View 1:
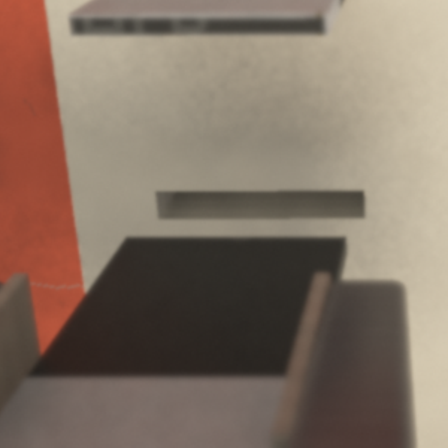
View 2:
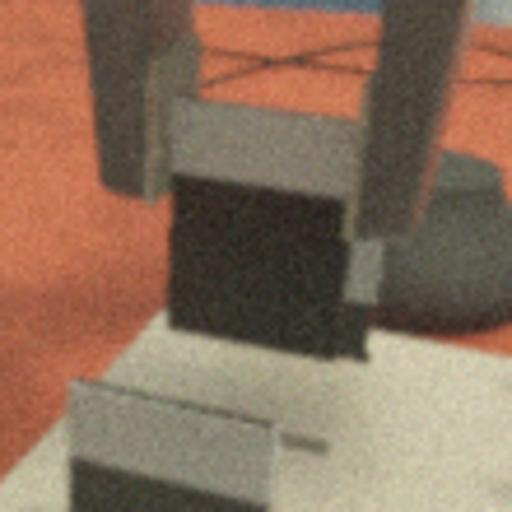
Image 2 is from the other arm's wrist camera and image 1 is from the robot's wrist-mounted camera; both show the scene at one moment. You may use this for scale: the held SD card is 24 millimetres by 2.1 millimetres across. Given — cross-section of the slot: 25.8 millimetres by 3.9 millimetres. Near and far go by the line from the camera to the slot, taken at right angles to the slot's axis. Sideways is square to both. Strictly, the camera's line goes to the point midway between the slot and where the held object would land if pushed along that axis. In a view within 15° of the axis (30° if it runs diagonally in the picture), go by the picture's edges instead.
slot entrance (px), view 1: (260, 205)
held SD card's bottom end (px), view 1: (237, 244)
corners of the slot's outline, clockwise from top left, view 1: (155, 191), (364, 190), (365, 218), (158, 219)
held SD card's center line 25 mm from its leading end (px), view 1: (161, 408)
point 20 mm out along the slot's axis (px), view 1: (219, 301)
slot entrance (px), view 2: (238, 428)
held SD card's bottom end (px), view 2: (250, 344)
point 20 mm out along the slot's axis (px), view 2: (250, 296)
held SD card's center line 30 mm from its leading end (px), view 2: (268, 124)
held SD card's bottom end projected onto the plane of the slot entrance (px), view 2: (243, 422)
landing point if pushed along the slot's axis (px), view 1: (260, 191)

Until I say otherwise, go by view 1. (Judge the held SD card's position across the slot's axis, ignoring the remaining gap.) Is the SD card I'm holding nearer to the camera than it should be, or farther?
It's nearer than it should be.

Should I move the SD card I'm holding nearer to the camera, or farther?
I should move it farther.

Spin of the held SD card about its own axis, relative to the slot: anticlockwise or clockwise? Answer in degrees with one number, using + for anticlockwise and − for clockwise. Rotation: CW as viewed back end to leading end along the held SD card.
0

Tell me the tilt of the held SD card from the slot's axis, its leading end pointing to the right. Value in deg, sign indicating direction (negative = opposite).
1

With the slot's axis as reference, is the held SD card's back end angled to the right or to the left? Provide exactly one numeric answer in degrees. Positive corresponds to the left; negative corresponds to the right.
1

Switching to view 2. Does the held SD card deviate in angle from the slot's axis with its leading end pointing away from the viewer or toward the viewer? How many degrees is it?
0°
